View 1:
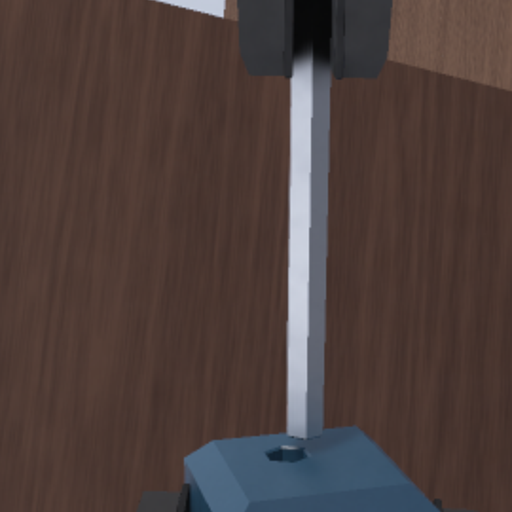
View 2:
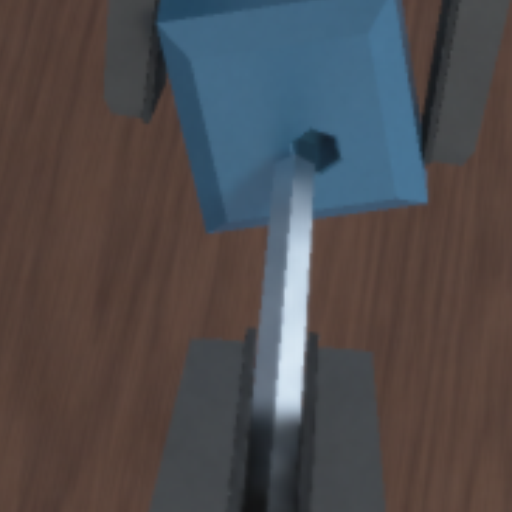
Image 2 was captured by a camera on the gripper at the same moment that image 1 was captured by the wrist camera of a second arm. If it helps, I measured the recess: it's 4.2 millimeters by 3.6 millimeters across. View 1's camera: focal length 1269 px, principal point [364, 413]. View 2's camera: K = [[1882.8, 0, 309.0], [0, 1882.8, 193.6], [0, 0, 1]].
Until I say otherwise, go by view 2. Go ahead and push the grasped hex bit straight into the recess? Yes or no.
No. Turn the grasped hex bit 11 deg counterclockwise, as seen from its tail end. Move the grasped hex bit 1.7 mm right and 1.0 mm closer to the camera. Then slide it straight in.
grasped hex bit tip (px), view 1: [304, 433]
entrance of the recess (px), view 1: [287, 453]
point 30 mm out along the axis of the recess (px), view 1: [282, 130]
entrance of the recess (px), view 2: [315, 152]
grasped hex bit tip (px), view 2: [294, 172]
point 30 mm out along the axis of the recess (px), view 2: [312, 373]
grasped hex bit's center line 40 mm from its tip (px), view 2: [271, 480]
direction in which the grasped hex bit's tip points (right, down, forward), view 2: [0.03, -0.51, 0.86]
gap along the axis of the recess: 1.6 mm
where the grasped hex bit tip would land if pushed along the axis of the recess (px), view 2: [294, 162]
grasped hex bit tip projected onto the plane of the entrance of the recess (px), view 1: [304, 449]
